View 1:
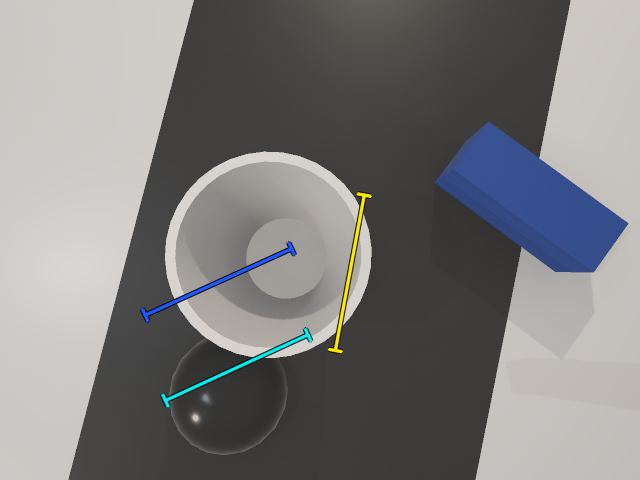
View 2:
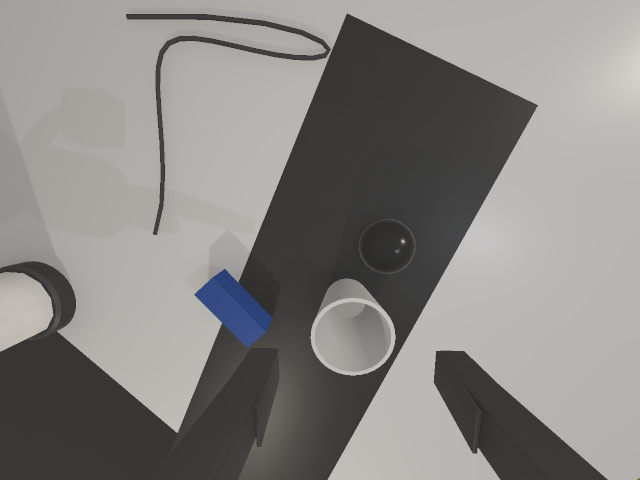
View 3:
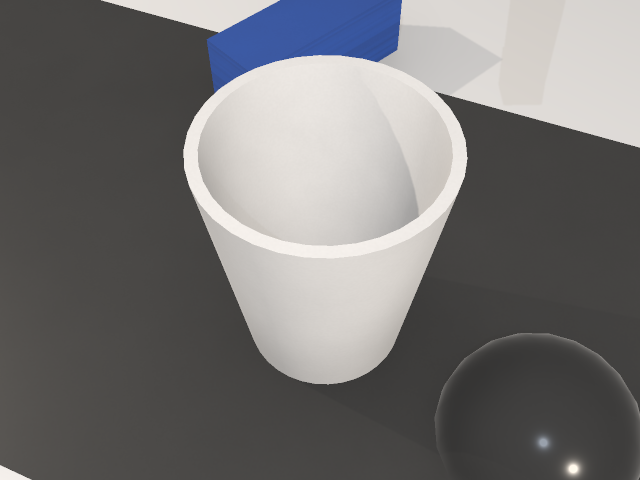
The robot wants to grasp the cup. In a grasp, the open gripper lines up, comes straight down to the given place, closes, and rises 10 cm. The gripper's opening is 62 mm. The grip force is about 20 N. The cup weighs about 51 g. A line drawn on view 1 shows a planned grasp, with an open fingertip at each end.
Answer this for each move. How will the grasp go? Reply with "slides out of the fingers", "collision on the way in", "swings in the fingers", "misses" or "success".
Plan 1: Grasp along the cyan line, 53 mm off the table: collision on the way in
